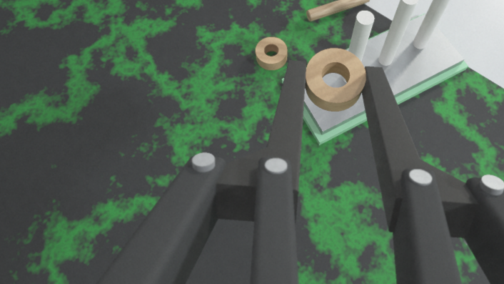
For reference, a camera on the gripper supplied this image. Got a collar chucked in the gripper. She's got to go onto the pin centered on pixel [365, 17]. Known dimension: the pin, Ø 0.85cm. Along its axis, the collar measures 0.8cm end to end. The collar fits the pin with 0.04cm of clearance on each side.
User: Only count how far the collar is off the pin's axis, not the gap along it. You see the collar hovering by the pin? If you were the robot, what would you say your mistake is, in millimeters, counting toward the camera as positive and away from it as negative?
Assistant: +59.2 mm
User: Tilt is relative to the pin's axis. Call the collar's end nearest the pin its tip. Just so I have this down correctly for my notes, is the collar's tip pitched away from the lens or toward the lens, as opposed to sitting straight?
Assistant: Away
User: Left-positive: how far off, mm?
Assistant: 5.8 mm
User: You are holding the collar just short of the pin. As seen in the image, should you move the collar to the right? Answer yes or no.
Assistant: Yes
